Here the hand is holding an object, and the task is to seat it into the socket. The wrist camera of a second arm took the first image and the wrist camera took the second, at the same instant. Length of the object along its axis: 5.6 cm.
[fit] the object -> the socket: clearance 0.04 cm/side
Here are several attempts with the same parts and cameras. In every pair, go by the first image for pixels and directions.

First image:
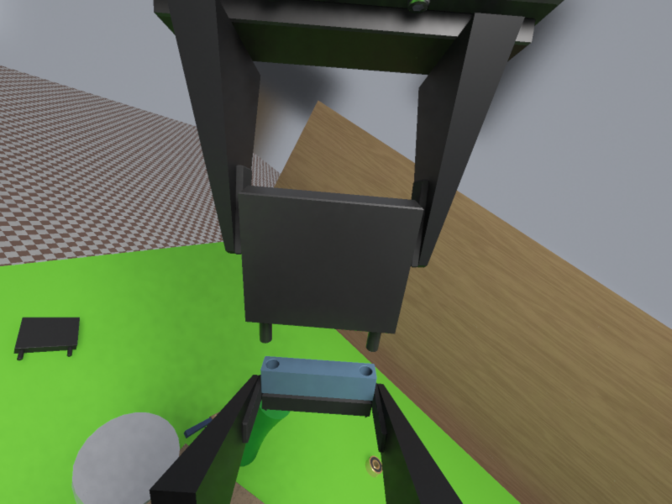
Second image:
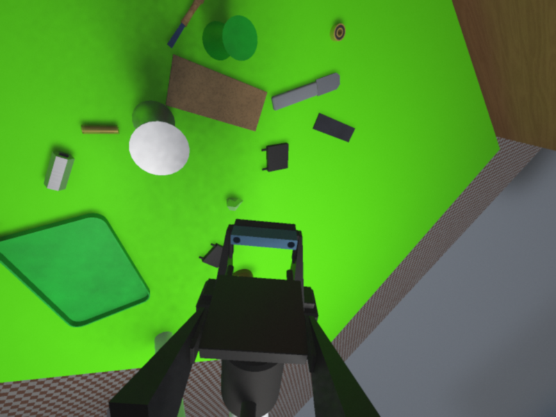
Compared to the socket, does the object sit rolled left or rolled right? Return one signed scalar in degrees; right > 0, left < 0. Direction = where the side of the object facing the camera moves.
0
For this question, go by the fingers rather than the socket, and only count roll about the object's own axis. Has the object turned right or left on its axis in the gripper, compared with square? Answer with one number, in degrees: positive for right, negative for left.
0
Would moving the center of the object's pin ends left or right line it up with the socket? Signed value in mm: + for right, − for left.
+1
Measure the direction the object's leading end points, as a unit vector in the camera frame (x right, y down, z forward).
[-0.08, 0.90, 0.43]

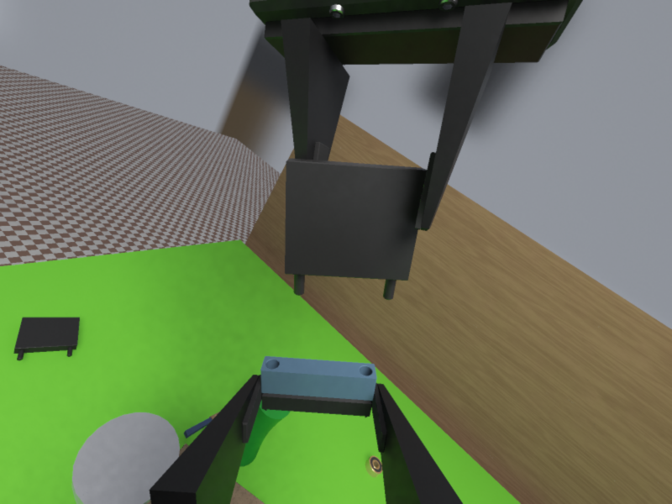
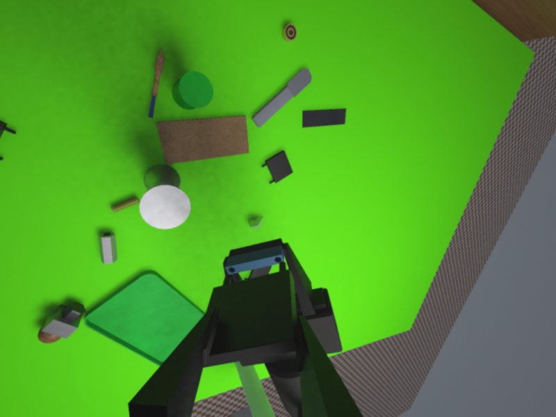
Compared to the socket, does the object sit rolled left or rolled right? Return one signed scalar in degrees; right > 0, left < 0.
+2
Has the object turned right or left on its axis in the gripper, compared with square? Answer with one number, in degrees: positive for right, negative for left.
+25
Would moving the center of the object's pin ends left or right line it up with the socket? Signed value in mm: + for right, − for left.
-8
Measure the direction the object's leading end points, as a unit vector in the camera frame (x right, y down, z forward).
[-0.07, 0.92, 0.39]

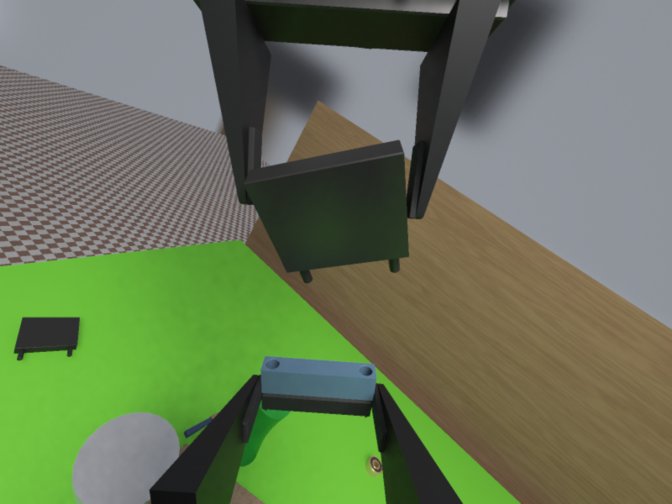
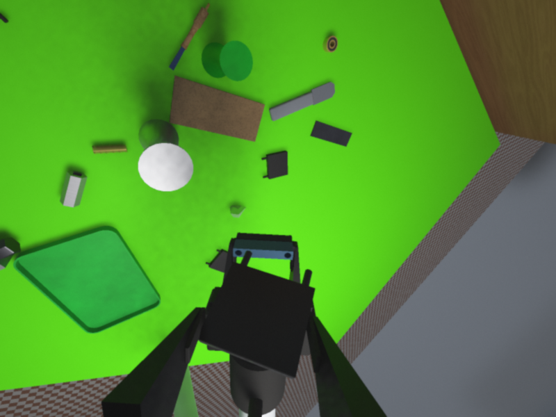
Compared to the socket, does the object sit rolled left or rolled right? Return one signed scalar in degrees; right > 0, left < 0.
-2
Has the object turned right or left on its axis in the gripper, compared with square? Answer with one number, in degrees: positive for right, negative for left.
+3
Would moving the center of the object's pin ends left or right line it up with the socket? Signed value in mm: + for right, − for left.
-10
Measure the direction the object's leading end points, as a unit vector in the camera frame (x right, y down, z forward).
[0.22, 0.70, 0.68]
